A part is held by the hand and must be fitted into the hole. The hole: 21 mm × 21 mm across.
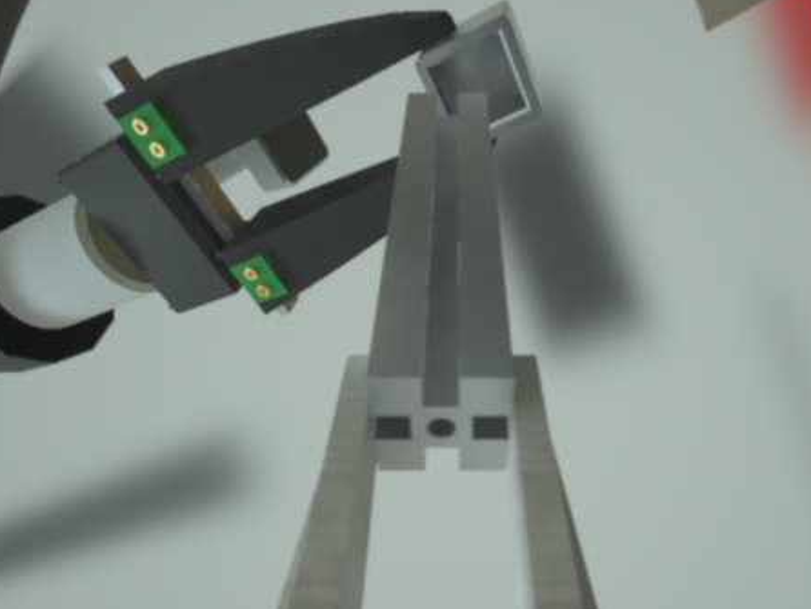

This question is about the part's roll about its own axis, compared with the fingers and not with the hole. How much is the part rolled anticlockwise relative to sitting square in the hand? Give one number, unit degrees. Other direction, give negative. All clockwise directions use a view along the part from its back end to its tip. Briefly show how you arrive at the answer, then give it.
Across its tip, its midline runs from (410, 132) to (485, 132)
Square in the fingers, that would run from (410, 132) to (485, 132)
So it's rolled about 0°
Answer: 0
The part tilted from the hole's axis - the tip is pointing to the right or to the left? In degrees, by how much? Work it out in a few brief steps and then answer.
Tip at (447, 132)
50 mm back along its center line: (445, 229)
If it were straight, that would be at (426, 211)
The difference has a component of 22.9 px to the right
At about 4.86 px/mm, that's 22.9 / 4.86 = 4.7 mm
Its back end leans asin(4.7 / 50) = 5° that way, so its tip points to the left
Answer: left, 5 degrees
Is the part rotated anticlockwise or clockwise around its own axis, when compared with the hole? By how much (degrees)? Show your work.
Across its tip, its midline runs from (410, 132) to (485, 132)
Matched to the hole, that would run from (414, 148) to (481, 115)
So it's rolled about 26° clockwise
Answer: clockwise, 26 degrees
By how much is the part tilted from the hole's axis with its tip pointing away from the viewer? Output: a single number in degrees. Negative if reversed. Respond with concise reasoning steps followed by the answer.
Tip at (447, 132)
50 mm back along its center line: (445, 229)
If it were straight, that would be at (426, 211)
The difference has a component of 13.4 px away from the viewer
At about 4.51 px/mm, that's 13.4 / 4.51 = 3.0 mm
Its back end leans asin(3.0 / 50) = 3° that way, so its tip points toward the viewer
Answer: -3
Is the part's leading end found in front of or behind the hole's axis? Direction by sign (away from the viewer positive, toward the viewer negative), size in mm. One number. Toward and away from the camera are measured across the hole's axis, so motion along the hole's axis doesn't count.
6.7
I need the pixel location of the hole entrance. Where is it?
(479, 88)
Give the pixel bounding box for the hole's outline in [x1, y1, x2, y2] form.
[430, 33, 527, 138]
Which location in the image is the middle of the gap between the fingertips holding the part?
(442, 368)
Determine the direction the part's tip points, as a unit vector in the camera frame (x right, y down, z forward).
[0.00, -0.70, 0.71]
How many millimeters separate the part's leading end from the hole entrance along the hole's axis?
Unclear from nearly end-on: probably 9 to 30 mm. A look from the side would settle it.
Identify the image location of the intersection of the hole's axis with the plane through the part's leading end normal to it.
(475, 112)
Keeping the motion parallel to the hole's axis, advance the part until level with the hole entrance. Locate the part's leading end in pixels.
(454, 107)
